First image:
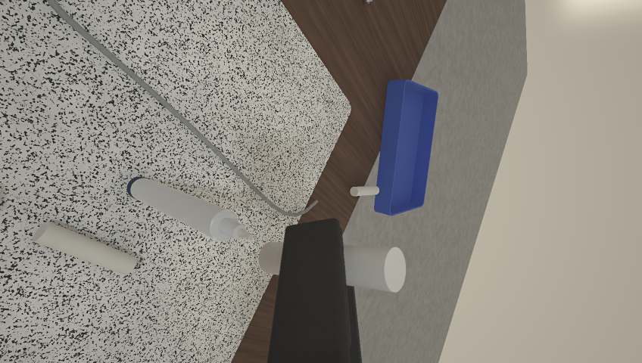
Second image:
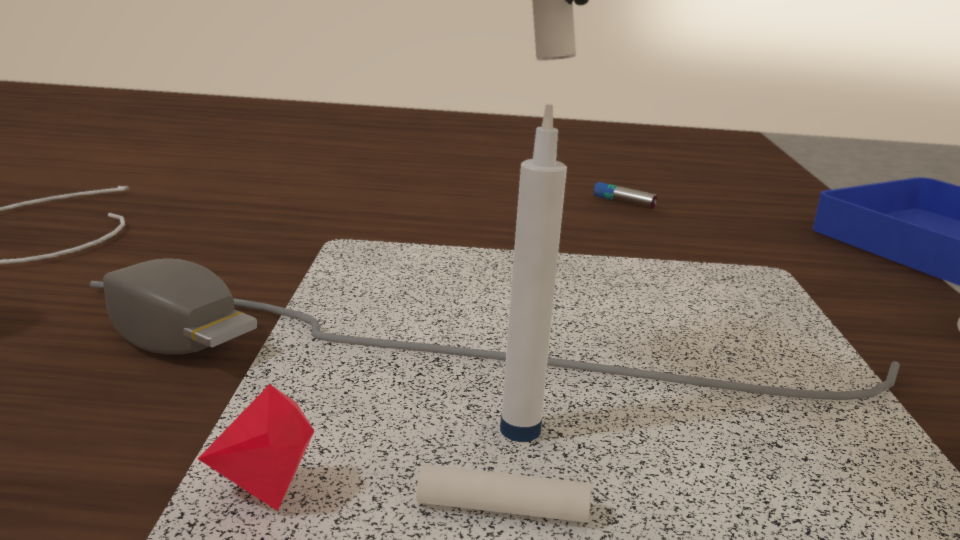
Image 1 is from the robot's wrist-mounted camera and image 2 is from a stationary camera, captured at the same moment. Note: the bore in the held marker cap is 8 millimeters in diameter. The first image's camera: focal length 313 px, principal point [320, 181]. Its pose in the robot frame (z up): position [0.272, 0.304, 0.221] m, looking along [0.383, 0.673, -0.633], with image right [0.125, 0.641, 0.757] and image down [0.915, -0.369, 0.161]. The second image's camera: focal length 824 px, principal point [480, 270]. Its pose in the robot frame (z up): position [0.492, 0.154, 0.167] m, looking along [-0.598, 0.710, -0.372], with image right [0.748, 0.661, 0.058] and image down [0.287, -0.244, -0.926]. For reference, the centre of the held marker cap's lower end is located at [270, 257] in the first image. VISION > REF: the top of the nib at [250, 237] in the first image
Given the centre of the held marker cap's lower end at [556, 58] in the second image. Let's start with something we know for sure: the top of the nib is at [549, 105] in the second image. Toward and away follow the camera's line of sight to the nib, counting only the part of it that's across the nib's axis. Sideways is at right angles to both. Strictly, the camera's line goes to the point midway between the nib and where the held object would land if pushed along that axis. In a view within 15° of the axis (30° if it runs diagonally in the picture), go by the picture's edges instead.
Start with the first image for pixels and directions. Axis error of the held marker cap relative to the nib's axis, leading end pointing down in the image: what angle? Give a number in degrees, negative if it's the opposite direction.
12.5

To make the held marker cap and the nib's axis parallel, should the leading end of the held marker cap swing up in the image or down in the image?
Up

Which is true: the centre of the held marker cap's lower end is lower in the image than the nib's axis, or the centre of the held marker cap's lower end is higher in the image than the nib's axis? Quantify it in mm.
Lower, 4 mm

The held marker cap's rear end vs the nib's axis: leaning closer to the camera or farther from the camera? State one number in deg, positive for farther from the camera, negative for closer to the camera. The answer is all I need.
-8.5
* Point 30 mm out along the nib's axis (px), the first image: [302, 260]
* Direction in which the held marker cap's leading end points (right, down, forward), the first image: [-0.74, 0.10, 0.66]
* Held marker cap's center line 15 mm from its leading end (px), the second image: [552, 6]
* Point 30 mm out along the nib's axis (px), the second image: [558, 4]
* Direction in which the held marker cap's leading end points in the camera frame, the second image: [0.08, 0.98, 0.16]
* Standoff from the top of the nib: 15 mm
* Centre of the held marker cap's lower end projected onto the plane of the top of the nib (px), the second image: [551, 107]
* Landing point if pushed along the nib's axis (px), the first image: [247, 246]
